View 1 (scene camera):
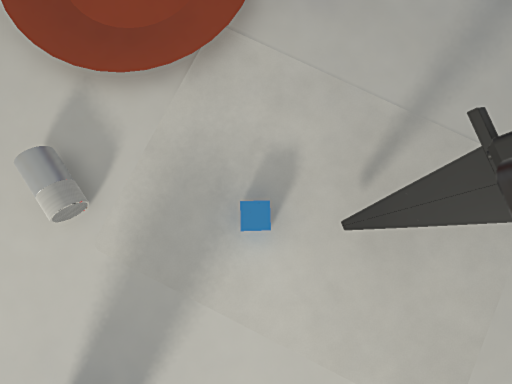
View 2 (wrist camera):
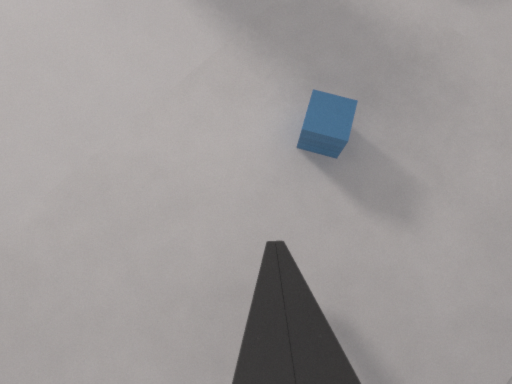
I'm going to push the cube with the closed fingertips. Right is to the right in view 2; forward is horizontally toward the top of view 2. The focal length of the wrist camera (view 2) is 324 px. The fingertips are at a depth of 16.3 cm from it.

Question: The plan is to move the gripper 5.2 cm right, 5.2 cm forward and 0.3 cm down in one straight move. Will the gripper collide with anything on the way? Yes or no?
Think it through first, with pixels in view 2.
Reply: Path of the gripper's tip: (274, 245) to (365, 152)
Height above the table: 2.0 cm to 1.7 cm
Nothing is in the way.
Answer: No

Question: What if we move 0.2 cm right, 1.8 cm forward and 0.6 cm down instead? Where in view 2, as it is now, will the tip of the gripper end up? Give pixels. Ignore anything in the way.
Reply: (278, 213)

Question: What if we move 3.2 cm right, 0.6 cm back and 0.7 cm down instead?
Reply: (336, 258)

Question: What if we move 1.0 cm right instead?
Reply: (294, 245)
